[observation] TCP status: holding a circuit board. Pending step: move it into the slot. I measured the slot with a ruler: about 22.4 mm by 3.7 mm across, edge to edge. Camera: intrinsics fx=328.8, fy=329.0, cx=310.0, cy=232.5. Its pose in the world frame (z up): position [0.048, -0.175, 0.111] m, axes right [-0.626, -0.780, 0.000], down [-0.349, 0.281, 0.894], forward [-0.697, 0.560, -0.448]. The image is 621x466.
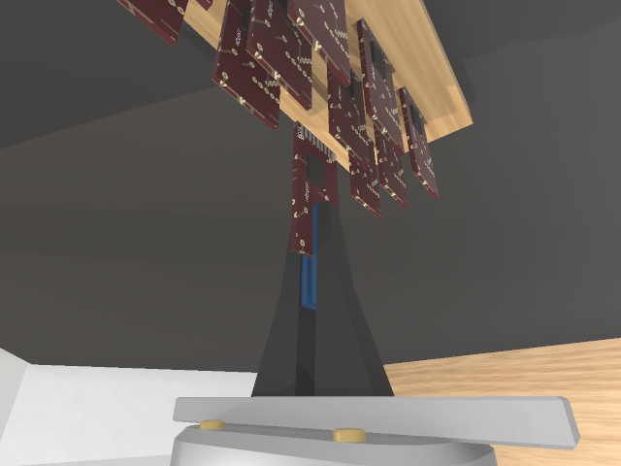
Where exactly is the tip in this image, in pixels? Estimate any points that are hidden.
[316, 139]
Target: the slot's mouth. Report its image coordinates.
[318, 86]
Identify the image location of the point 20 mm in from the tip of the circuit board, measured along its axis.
[317, 191]
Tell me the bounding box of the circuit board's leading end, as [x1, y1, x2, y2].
[293, 119, 336, 156]
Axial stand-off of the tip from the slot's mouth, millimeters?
25.3 mm
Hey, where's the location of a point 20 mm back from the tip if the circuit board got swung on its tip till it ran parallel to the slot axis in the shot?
[316, 191]
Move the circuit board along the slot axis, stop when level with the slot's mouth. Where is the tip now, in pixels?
[315, 84]
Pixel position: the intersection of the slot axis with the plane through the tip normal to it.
[319, 140]
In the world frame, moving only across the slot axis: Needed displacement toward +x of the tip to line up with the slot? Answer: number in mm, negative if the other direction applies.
-1.2
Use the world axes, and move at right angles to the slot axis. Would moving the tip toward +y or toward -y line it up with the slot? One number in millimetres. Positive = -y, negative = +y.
+0.4
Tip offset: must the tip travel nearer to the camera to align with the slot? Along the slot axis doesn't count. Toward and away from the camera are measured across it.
No
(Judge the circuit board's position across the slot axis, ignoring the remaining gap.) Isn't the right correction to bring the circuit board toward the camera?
No
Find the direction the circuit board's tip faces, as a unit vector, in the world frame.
[0.02, 0.00, -1.00]
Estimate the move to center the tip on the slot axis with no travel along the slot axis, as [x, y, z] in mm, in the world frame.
[-1.2, -0.4, 0.0]
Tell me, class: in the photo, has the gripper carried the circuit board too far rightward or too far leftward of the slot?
It has carried it too far leftward.
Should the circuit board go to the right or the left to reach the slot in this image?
The right
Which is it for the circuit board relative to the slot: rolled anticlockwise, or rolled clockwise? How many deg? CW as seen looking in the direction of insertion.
Anticlockwise, 1°
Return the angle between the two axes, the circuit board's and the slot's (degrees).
1°
